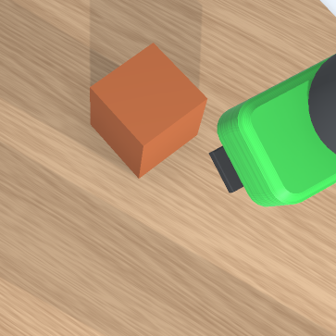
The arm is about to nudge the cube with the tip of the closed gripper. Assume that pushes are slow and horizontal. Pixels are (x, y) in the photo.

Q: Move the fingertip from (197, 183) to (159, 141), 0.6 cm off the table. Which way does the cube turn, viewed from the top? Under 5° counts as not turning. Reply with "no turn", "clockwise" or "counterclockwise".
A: no turn
